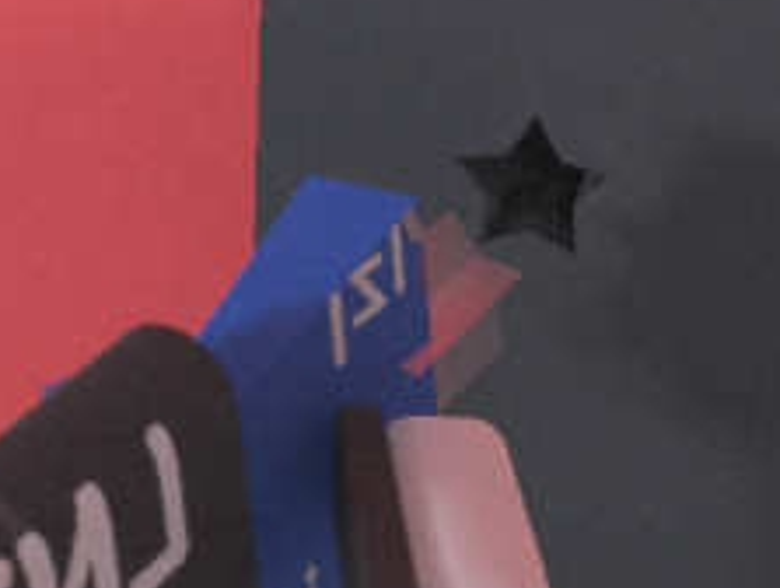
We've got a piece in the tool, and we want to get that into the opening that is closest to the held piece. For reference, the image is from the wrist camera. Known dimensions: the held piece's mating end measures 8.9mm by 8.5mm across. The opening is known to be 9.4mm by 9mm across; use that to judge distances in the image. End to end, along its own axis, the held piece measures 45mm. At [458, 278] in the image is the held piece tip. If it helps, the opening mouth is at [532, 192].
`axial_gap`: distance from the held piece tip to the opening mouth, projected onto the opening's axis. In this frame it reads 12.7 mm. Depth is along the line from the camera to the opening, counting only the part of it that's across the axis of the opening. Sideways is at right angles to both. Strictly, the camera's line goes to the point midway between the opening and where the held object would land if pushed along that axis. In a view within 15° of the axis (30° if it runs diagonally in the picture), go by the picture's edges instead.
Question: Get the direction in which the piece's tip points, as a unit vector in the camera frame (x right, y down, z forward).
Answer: [0.53, -0.34, 0.78]
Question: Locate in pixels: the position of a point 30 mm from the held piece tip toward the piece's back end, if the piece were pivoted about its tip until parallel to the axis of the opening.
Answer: [332, 562]
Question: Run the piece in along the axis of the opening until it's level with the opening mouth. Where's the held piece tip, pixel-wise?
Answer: [498, 188]
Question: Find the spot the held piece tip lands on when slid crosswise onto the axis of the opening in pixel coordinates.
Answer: [494, 282]
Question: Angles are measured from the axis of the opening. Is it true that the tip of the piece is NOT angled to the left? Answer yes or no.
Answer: yes
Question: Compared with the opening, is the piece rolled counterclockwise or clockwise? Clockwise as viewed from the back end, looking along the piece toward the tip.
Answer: Counterclockwise
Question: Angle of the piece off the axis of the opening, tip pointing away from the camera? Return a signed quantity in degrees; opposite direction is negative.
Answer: -12
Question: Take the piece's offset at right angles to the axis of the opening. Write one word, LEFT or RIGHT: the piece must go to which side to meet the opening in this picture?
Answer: RIGHT
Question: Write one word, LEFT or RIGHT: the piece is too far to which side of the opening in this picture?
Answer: LEFT
